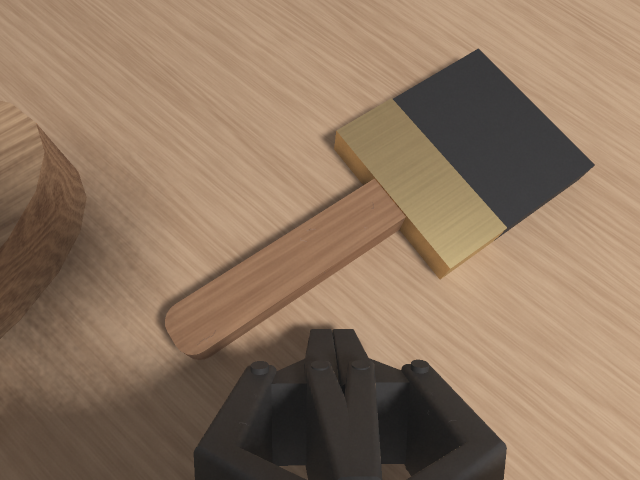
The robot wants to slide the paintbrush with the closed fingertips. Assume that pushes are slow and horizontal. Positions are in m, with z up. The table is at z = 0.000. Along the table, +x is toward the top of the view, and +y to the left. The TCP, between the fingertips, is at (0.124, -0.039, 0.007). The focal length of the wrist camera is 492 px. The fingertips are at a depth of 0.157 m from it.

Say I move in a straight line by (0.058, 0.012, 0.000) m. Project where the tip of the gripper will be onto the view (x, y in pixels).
(297, 196)

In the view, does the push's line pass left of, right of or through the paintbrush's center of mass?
Left of it

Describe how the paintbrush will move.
It slides, and turns clockwise by about 25° (seen from above).
